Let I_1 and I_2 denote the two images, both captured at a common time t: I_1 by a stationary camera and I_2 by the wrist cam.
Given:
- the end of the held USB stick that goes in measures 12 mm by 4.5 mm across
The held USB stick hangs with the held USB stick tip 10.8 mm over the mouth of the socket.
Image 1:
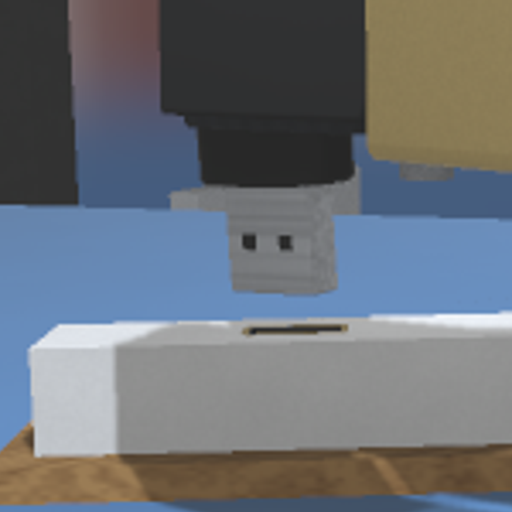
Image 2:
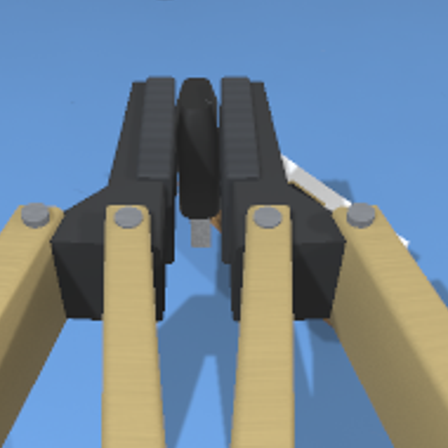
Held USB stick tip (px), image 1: [284, 290]
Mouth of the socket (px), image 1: [295, 329]
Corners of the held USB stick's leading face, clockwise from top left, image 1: [230, 291], [257, 285], [339, 289], [313, 296]
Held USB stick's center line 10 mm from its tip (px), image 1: [278, 201]
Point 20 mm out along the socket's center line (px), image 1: [289, 180]
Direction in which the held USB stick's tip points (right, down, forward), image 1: [0.06, 0.99, 0.12]
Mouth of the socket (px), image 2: [300, 197]
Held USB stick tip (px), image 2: [201, 230]
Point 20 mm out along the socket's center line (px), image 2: [306, 141]
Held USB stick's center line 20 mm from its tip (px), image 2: [198, 167]
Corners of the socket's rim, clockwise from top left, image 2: [279, 189], [291, 182], [322, 204], [310, 212]
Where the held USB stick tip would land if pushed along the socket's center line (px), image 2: [201, 259]
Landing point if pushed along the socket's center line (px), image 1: [287, 386]

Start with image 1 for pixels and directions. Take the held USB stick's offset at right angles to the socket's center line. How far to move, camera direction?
35.0 mm away from the camera.

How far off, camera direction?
35.0 mm too close to the camera.

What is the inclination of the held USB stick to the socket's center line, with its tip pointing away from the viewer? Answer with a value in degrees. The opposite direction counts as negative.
0

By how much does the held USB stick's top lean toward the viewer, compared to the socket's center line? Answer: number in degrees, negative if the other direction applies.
0

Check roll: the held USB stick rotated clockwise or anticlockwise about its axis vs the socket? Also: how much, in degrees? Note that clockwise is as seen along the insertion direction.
37° clockwise
